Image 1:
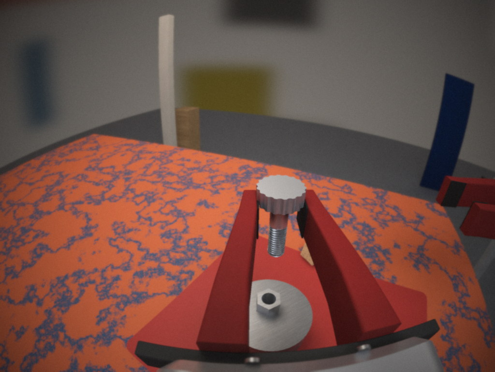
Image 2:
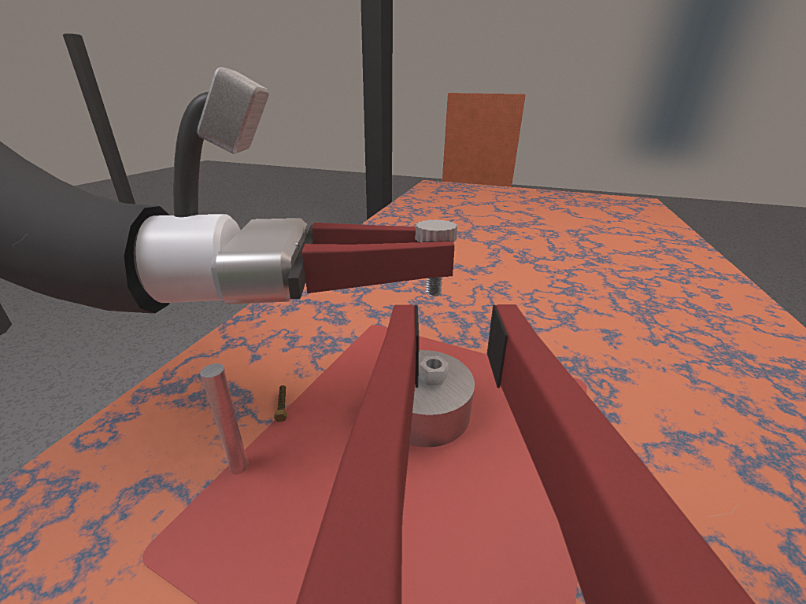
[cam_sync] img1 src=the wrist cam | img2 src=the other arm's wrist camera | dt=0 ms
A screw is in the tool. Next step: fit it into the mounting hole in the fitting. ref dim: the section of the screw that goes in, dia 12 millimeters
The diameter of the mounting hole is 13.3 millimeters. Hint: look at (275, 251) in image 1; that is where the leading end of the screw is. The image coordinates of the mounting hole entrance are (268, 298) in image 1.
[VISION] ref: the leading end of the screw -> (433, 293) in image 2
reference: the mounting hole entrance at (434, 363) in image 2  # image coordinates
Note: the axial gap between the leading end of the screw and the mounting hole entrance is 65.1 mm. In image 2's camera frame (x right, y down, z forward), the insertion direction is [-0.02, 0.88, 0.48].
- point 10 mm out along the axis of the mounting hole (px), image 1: (269, 292)
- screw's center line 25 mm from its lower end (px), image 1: (278, 223)
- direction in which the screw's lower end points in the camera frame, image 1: [0.01, 0.87, 0.48]
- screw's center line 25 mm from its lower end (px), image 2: (434, 262)
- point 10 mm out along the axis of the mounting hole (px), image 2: (434, 353)
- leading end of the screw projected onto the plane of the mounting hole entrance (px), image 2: (429, 362)
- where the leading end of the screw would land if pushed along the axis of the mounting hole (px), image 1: (267, 302)
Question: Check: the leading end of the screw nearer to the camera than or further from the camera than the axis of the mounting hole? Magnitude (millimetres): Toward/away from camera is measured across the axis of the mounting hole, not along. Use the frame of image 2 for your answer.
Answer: 0.7 mm further
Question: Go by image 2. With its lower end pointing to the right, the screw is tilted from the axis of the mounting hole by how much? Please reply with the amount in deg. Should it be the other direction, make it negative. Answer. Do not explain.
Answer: 1.3
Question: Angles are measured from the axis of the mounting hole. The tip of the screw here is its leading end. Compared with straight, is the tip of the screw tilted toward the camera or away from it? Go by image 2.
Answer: The tip is tilted 2.2° toward the camera.
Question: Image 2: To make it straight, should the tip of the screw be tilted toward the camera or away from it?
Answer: The tip should be tilted 2.2° away from the camera.
